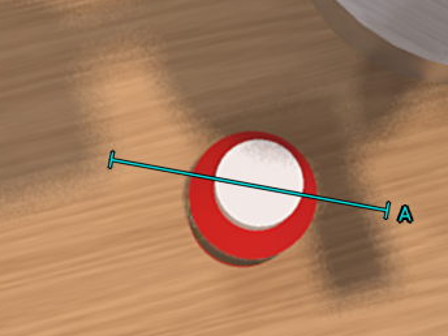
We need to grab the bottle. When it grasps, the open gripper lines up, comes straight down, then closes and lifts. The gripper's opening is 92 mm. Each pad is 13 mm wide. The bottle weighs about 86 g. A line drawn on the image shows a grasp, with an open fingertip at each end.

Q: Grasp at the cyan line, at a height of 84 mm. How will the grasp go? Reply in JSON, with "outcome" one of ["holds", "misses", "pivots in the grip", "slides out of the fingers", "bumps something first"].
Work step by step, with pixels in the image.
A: Open fingertips: [111, 159] and [387, 210]
Way in: clear.
The fingers overlap it by 7 mm from their tips.
Width at the pads: 27 mm
Once gripped, the pads press on it head-on.
Weight: about 86 g
Center of mass: [248, 202], 0 mm horizontally from the middle of where it's gripped
The pads can hold that.
Answer: {"outcome": "holds"}
